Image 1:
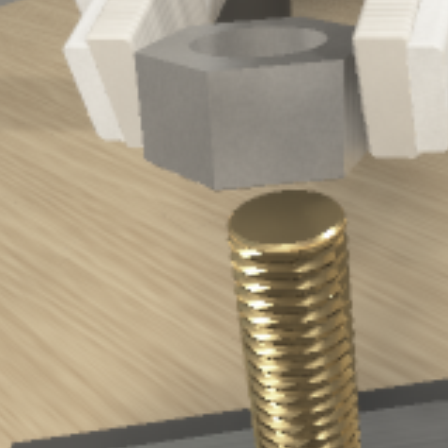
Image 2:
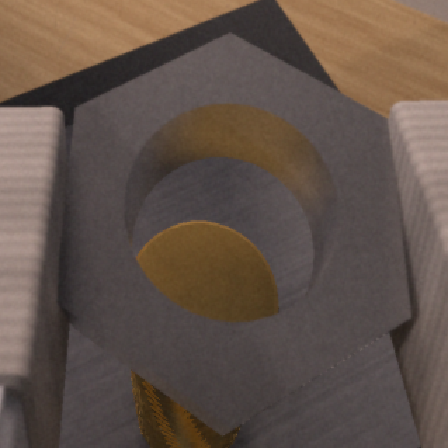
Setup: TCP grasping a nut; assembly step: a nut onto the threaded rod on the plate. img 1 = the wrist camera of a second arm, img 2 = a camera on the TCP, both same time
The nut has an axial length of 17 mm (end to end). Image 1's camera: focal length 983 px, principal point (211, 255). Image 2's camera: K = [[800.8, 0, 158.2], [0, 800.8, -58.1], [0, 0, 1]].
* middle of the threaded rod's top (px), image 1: (285, 215)
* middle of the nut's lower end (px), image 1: (263, 150)
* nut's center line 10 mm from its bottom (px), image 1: (260, 87)
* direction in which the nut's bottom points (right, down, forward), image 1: [0.07, 0.91, 0.41]
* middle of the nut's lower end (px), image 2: (222, 245)
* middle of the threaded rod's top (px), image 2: (201, 295)
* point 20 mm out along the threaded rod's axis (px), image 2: (208, 235)
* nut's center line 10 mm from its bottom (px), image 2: (227, 223)
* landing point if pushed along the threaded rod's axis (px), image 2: (217, 281)
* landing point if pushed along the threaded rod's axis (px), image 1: (270, 220)
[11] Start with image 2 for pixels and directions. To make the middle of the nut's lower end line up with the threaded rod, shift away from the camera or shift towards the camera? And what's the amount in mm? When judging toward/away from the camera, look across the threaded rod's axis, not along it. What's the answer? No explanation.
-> 2.0 mm towards
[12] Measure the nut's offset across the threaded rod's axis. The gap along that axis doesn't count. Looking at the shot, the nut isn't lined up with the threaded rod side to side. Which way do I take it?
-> Left
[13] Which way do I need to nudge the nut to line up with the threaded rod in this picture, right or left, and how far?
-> Left, 1.7 mm
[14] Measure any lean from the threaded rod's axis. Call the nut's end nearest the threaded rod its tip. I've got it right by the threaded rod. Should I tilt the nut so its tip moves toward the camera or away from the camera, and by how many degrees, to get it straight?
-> Tip toward the camera, 7.3°
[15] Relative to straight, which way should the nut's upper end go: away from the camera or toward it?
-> Its upper end should go away from the camera.
